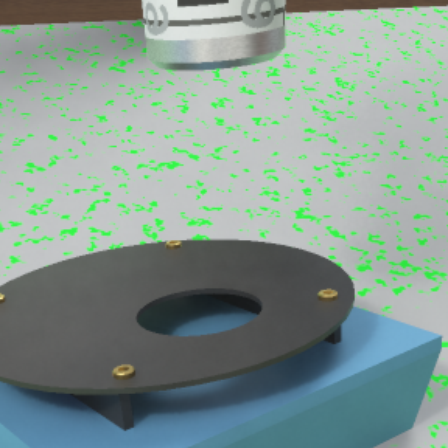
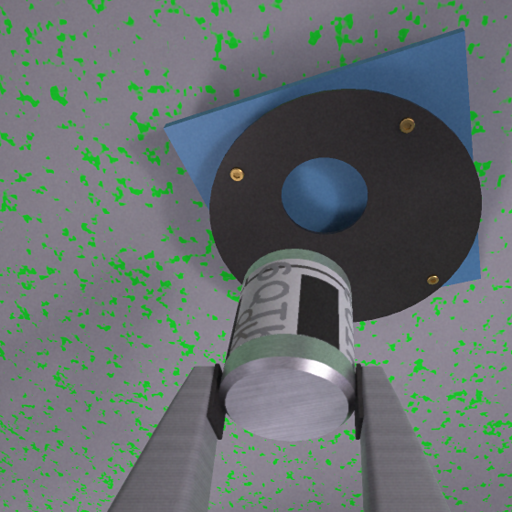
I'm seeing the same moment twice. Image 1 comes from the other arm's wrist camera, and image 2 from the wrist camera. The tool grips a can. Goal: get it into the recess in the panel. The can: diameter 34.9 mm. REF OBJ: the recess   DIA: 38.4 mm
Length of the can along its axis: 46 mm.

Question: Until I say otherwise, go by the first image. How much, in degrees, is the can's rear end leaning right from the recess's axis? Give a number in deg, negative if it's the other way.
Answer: 1.3
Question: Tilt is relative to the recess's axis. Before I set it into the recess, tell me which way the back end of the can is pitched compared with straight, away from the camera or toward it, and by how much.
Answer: Toward the camera by 1.8°
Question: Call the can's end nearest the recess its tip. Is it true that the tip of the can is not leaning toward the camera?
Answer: Yes
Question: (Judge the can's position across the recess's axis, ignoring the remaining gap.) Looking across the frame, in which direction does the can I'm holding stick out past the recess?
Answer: To the right.
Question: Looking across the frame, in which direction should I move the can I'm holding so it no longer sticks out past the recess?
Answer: To the left.
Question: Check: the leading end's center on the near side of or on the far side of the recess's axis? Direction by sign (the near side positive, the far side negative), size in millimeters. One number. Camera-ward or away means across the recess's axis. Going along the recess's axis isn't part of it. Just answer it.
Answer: 5
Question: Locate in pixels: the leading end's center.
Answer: (216, 59)
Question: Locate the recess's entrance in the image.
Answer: (199, 310)
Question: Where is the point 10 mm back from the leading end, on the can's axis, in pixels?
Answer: (214, 15)
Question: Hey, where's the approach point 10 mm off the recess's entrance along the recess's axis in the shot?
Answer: (195, 278)
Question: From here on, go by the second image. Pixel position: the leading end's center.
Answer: (297, 289)
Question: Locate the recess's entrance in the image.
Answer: (324, 198)
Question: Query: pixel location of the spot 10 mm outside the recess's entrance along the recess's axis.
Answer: (324, 211)
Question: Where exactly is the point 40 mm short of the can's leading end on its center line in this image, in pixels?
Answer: (288, 388)
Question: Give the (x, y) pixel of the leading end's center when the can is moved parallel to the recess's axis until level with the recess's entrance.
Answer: (304, 182)
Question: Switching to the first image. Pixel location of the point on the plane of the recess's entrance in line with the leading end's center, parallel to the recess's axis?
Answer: (235, 313)
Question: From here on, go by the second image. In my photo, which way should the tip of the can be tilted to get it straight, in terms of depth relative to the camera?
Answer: Toward the camera
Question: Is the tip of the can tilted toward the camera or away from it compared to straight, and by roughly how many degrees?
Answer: Away from the camera, 2.1°
